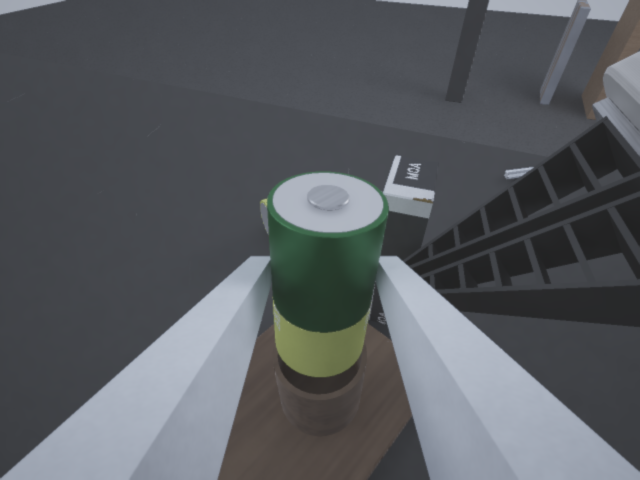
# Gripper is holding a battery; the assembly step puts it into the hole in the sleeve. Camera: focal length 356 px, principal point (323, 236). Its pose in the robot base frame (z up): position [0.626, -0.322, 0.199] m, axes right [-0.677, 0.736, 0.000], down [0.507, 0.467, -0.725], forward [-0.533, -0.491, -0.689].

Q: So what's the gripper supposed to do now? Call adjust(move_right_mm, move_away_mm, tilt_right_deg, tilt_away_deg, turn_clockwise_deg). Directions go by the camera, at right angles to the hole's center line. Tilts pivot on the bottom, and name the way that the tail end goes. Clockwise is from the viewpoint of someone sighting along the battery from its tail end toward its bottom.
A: adjust(0.0, -0.1, -3, -5, 0)

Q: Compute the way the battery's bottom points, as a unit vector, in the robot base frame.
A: [0.10, 0.03, -0.99]

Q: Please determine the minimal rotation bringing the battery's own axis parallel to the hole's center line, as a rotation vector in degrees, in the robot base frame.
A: [-2, 6, 0]

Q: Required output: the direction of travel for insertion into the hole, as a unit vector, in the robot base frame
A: [0.00, 0.00, -1.00]

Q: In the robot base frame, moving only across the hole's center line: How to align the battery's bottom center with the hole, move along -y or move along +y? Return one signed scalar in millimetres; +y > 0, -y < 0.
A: 0.0

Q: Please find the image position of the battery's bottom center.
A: (319, 337)

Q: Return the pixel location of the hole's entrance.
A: (319, 352)

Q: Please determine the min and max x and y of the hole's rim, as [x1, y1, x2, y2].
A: [277, 316, 361, 394]

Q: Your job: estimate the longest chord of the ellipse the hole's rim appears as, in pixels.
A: 84 px

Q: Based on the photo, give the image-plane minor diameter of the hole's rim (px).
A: 77 px

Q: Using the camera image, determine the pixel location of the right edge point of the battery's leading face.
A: (362, 337)

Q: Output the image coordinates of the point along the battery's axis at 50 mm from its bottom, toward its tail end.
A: (326, 231)

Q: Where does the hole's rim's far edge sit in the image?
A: (319, 316)

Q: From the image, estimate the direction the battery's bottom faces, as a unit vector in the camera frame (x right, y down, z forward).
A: [-0.05, 0.79, 0.62]

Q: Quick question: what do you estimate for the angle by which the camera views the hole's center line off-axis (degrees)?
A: 29°

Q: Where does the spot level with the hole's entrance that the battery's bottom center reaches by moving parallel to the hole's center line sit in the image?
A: (319, 351)
